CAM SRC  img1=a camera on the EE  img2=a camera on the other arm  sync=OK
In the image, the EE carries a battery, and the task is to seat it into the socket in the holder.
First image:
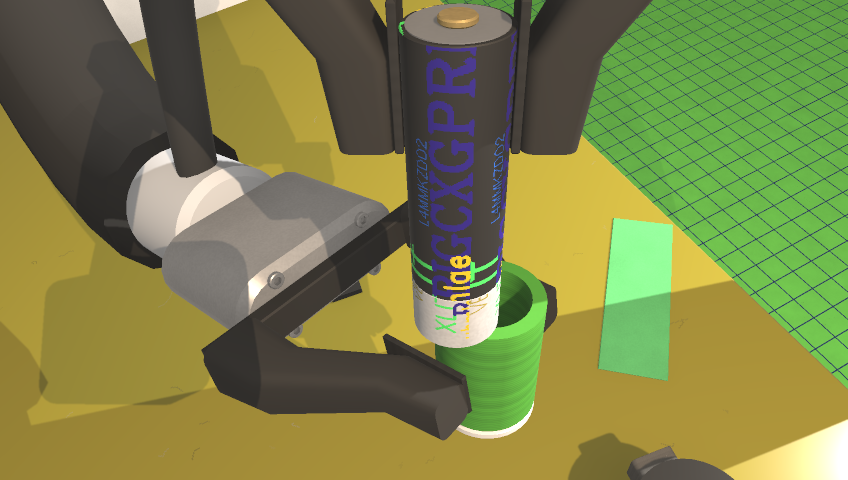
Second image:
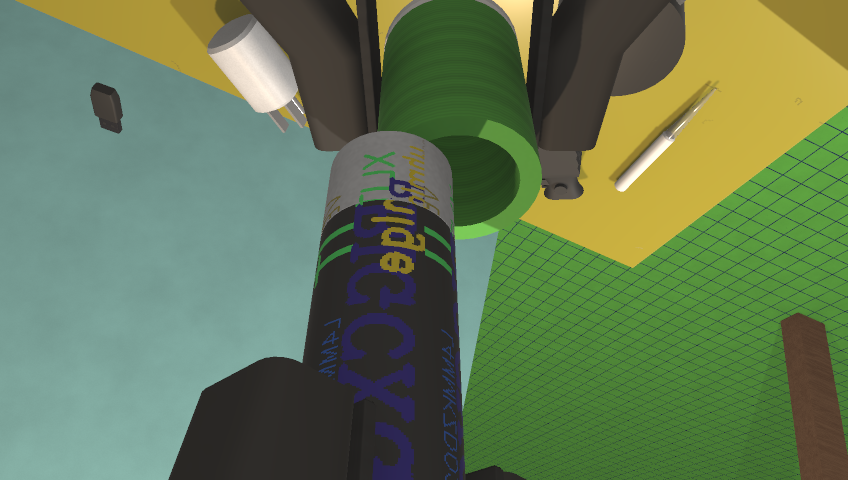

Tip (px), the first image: (456, 317)
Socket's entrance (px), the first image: (490, 296)
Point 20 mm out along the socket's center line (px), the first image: (494, 227)
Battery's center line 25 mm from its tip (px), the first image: (456, 227)
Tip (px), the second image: (391, 177)
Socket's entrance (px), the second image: (457, 184)
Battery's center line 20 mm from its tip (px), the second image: (386, 281)
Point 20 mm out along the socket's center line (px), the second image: (463, 288)
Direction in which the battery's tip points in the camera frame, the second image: [0.00, -0.75, 0.66]
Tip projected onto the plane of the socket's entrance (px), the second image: (391, 176)
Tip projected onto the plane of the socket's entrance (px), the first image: (456, 317)
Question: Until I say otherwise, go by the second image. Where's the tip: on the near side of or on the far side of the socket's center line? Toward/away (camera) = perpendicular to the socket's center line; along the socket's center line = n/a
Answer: Near side
